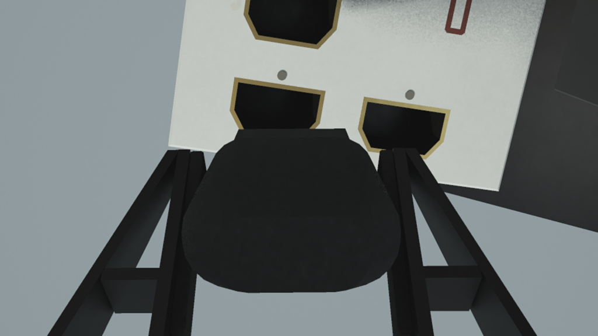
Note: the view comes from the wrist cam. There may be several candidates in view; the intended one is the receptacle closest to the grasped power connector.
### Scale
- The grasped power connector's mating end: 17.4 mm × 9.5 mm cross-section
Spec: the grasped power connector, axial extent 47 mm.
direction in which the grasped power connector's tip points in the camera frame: [-0.01, -0.23, 0.97]
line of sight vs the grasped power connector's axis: 12°
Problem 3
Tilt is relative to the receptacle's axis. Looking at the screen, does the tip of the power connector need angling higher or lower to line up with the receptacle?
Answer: Higher
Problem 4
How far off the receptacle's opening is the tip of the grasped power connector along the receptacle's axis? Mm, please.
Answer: Unclear from nearly end-on: about 36 to 53 mm. A side view would help.
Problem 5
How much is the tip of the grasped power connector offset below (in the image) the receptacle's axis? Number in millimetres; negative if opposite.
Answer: 0
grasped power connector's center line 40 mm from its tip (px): (291, 233)
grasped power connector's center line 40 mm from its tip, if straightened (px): (324, 248)
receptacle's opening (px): (276, 111)
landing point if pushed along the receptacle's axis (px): (276, 111)
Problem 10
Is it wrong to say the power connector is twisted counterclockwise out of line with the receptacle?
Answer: No
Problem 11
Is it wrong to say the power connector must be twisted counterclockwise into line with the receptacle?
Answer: Yes
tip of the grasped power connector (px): (292, 156)
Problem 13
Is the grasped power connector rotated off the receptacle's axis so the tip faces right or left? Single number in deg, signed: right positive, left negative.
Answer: 5
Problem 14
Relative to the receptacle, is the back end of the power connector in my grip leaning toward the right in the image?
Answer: No
